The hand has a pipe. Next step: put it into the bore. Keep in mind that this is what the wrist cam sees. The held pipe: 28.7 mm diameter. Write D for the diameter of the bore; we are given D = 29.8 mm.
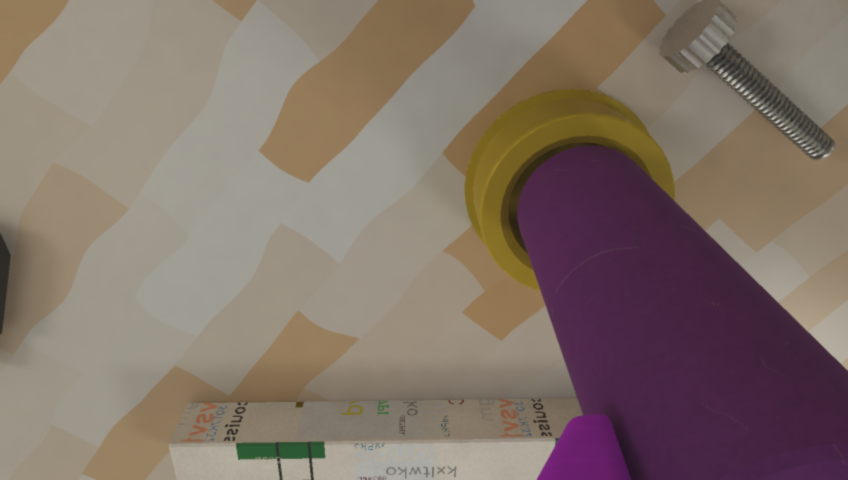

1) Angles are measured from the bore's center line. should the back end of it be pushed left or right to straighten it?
right
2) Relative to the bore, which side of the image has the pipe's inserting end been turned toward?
Right
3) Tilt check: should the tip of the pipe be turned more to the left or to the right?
left
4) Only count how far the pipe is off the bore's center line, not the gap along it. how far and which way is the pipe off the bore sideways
1.0 mm right
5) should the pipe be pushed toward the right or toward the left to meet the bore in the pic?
toward the left
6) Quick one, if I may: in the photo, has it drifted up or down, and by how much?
Up, 0.6 mm
